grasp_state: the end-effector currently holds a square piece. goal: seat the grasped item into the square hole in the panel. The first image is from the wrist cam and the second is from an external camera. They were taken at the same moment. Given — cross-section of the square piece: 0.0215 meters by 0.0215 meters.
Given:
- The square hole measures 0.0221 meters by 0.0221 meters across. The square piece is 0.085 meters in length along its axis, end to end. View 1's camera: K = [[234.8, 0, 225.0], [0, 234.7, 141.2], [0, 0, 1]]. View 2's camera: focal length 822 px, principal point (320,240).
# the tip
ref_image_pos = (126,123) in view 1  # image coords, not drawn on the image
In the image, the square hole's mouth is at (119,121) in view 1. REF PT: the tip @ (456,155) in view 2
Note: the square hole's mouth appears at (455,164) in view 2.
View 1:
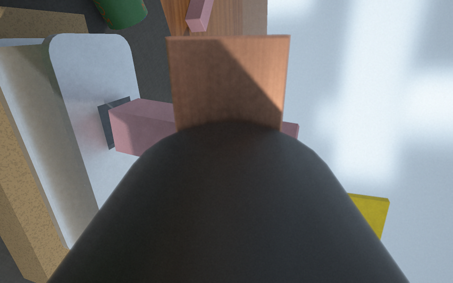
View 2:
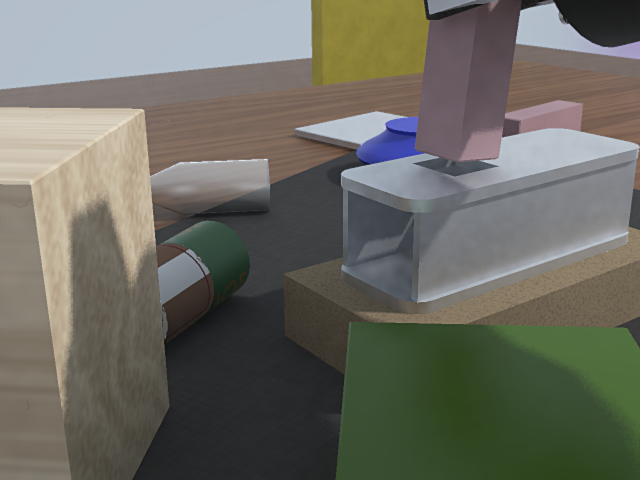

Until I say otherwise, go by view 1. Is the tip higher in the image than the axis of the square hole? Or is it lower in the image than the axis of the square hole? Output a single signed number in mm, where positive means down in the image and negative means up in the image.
0.5
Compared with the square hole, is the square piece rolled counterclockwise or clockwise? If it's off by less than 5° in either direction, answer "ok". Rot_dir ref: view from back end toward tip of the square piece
ok
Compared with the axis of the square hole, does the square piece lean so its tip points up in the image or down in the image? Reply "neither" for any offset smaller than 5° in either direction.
up
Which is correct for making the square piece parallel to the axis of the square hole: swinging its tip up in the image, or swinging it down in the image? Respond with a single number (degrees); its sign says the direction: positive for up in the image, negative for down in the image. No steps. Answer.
-6.1
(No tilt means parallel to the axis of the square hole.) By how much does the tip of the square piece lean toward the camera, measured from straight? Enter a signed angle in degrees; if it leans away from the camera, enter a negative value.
2.1°
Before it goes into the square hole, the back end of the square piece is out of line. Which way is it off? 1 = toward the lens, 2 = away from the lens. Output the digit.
2
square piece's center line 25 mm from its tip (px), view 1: (168,131)
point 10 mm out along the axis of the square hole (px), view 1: (135,122)
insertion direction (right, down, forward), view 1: [-0.95, -0.08, 0.31]
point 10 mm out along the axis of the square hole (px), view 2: (456,137)
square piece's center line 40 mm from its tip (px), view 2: (471,42)
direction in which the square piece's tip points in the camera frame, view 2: [-0.08, 0.95, 0.29]
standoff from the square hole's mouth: 3.3 mm
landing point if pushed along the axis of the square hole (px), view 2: (455,164)
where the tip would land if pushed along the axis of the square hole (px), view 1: (120,123)
